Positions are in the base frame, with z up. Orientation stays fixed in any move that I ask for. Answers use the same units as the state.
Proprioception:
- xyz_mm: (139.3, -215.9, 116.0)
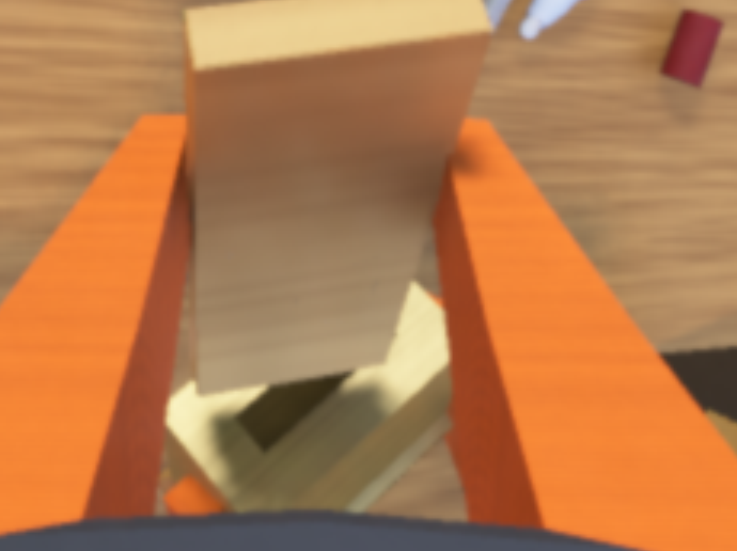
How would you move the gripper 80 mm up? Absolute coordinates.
(139.3, -215.9, 196.0)
